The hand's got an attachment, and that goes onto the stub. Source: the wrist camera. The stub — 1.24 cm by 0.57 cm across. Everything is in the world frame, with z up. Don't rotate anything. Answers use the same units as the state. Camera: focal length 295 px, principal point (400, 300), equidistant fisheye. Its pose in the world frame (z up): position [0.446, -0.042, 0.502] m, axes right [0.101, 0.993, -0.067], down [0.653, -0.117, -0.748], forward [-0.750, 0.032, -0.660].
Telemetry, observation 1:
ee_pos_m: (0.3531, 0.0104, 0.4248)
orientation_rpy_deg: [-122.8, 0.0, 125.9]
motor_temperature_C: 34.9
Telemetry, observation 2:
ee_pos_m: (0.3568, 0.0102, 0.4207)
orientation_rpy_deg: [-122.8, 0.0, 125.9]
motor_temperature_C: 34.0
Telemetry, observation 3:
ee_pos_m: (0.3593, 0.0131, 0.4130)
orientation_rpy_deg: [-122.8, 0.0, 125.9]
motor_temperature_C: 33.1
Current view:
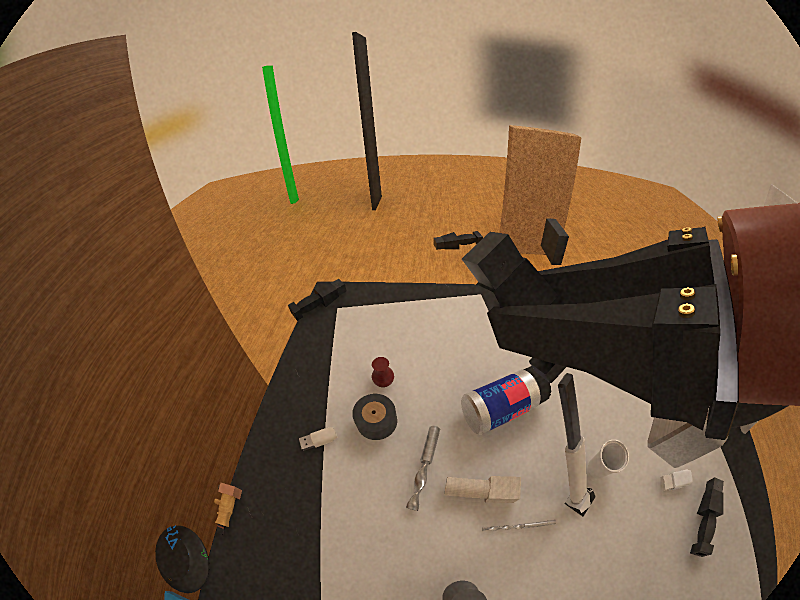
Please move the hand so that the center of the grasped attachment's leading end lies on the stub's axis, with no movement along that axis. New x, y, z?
(0.3579, 0.0169, 0.4137)

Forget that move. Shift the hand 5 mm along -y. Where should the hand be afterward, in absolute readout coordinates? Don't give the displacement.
(0.3593, 0.0081, 0.4130)

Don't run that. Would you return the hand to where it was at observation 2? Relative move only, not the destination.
(-0.0025, -0.0029, 0.0077)
